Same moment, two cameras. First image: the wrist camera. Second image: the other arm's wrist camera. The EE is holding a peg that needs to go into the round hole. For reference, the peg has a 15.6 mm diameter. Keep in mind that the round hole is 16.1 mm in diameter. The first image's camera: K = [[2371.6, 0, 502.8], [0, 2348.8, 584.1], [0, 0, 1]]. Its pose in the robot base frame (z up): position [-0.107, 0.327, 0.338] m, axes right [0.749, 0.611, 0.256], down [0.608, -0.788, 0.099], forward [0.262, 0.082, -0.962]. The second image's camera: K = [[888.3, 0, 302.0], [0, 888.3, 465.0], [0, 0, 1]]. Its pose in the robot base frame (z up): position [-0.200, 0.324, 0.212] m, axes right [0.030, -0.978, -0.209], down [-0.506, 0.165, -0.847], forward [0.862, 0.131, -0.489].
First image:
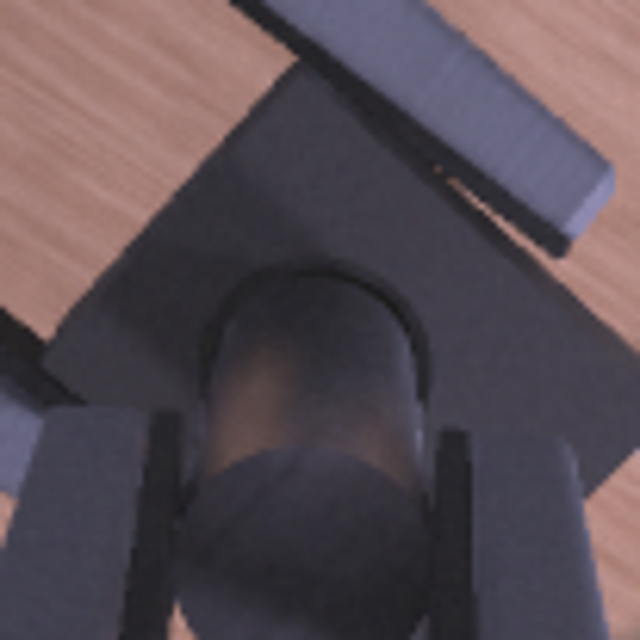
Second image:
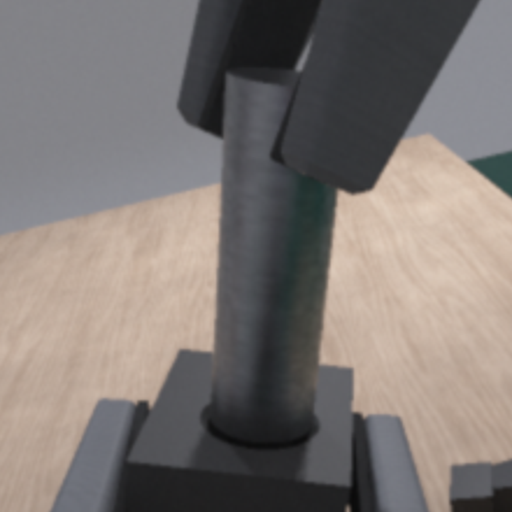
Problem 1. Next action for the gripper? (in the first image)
It's lined up and straight, so slide it straight in.
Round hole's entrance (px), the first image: (315, 370)
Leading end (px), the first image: (315, 374)
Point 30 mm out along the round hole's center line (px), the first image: (309, 478)
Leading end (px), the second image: (261, 417)
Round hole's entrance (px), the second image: (260, 420)
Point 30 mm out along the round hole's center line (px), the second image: (275, 225)
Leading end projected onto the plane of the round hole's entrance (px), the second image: (261, 420)
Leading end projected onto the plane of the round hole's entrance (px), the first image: (315, 372)
